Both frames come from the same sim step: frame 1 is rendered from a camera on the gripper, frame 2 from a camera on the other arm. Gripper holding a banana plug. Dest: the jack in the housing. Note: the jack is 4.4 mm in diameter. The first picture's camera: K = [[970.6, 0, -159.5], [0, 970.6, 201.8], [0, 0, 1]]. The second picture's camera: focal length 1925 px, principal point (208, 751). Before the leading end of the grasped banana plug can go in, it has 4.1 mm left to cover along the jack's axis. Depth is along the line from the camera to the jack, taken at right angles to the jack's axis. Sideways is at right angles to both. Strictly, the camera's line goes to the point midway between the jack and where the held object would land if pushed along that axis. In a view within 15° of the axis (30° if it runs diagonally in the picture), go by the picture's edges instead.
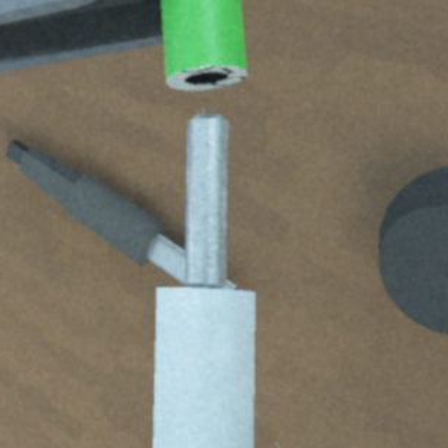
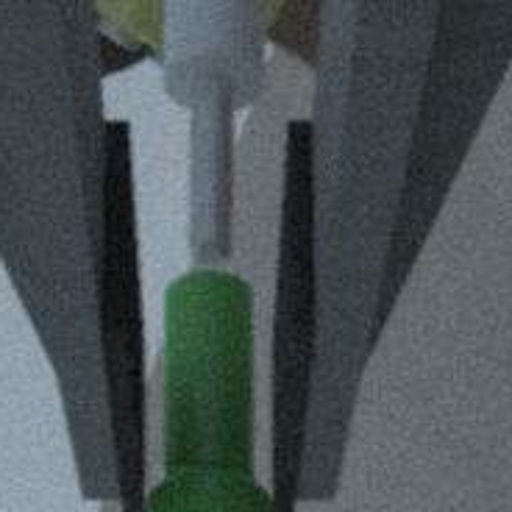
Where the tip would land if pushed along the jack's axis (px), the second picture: (209, 296)

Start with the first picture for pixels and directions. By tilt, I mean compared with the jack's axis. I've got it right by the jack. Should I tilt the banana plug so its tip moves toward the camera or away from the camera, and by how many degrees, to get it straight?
Tip away from the camera, 4°

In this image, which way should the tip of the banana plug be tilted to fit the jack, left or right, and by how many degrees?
Left, 5 degrees

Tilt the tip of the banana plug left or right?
Left
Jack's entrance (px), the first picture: (206, 78)
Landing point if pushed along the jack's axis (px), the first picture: (205, 78)
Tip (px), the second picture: (209, 257)
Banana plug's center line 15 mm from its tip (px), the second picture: (213, 112)
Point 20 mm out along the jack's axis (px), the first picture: (219, 268)
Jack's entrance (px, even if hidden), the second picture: (208, 297)
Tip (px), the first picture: (208, 116)
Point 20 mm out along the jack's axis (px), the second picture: (208, 116)
